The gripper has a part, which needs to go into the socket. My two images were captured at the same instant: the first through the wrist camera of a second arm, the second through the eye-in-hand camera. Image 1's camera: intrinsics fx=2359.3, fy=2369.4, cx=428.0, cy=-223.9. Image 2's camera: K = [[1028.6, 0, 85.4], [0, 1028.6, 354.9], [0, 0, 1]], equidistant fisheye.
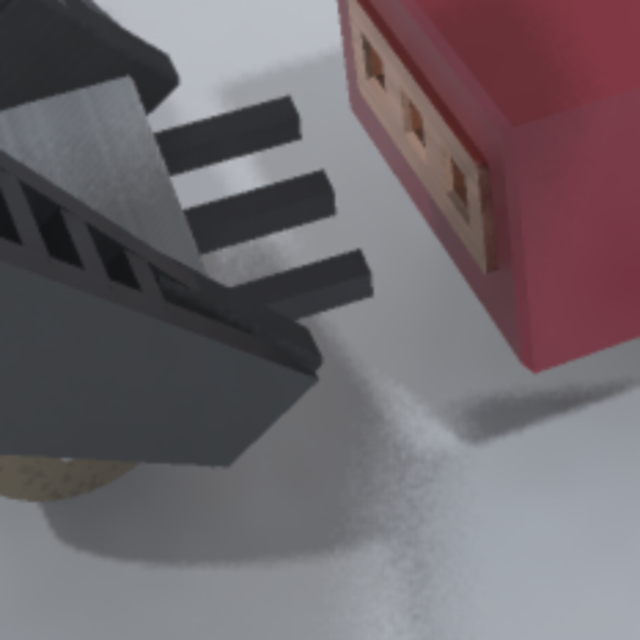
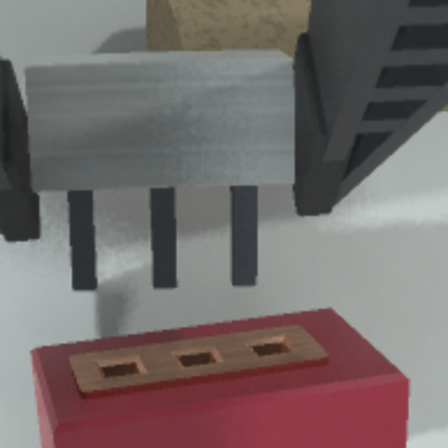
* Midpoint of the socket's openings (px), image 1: x=413, y=125
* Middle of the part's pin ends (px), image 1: x=330, y=191
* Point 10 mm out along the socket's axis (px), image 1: x=327, y=152
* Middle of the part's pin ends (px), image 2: x=164, y=284
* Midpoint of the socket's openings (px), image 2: x=197, y=356
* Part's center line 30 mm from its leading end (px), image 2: x=159, y=86
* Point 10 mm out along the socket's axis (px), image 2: x=194, y=294
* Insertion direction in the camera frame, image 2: [0.09, 0.92, 0.38]
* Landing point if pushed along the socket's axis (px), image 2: x=168, y=354
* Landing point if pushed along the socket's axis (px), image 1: x=428, y=160
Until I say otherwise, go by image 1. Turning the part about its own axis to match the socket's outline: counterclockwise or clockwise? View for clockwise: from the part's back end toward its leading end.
Counterclockwise
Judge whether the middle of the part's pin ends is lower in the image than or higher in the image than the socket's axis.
Lower
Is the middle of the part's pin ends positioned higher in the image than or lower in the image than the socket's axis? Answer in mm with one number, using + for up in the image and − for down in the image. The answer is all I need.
-4.1
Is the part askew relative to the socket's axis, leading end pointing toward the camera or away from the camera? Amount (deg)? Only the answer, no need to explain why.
Toward, 2°
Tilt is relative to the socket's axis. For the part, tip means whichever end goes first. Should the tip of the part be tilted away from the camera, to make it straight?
Yes
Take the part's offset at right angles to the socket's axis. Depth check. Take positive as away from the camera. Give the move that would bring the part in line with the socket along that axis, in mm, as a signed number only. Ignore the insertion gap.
+1.9
